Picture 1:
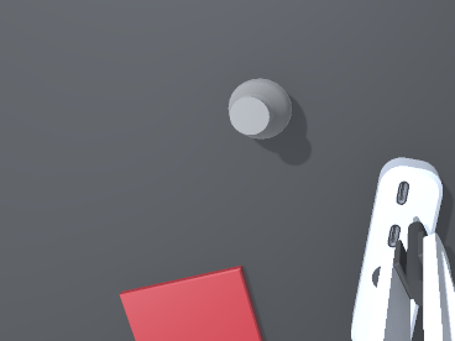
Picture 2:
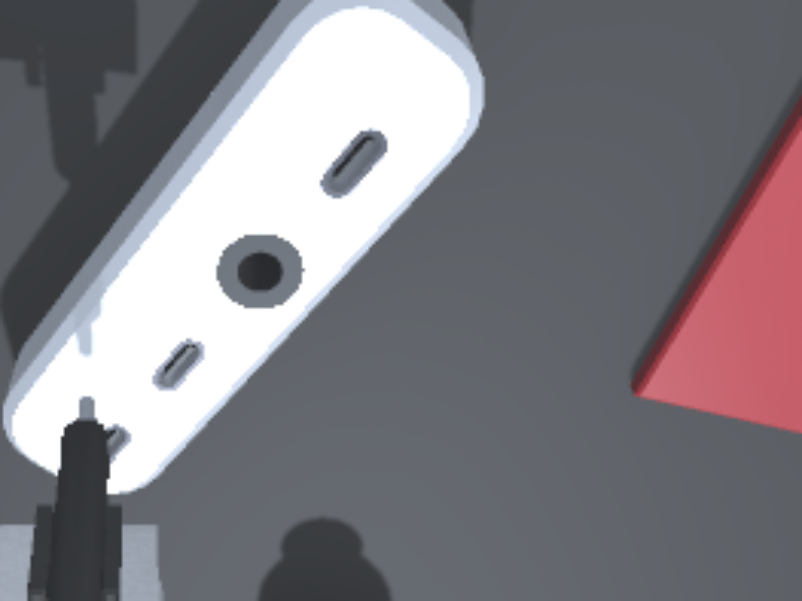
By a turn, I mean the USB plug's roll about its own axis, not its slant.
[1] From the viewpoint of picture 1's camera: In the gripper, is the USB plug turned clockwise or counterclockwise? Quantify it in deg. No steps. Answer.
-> 0°
